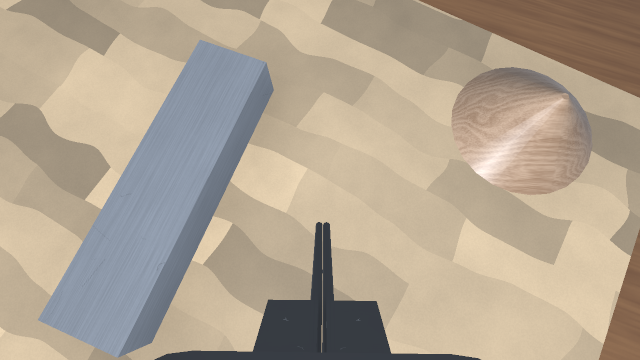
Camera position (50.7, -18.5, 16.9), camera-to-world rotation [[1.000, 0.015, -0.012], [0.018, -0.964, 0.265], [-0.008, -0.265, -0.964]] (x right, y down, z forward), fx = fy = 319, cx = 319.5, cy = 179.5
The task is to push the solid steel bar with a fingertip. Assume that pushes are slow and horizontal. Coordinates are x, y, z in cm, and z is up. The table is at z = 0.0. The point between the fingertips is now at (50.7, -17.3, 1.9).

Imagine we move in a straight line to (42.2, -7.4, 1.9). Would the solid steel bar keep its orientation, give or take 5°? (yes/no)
no
